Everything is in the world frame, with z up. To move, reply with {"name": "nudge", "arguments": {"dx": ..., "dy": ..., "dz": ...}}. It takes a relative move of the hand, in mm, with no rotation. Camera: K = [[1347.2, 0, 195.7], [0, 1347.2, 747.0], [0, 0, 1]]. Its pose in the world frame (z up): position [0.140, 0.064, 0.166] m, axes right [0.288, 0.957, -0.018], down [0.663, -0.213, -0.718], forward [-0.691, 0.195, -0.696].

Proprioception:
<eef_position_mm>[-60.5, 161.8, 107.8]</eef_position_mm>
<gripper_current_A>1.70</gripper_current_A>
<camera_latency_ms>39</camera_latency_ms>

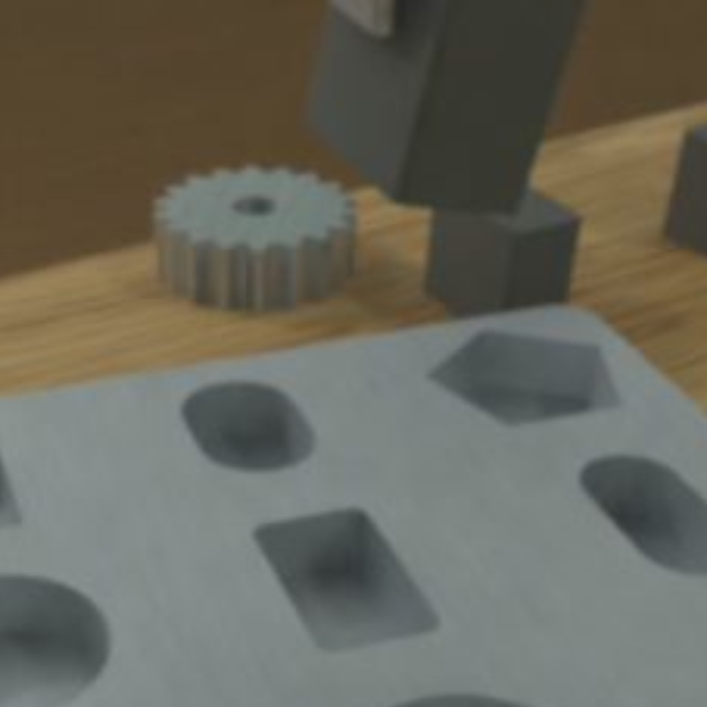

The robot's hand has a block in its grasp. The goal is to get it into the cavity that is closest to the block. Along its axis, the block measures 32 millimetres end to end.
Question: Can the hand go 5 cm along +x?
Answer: {"name": "nudge", "arguments": {"dx": 50.0, "dy": 0.0, "dz": 0.0}}
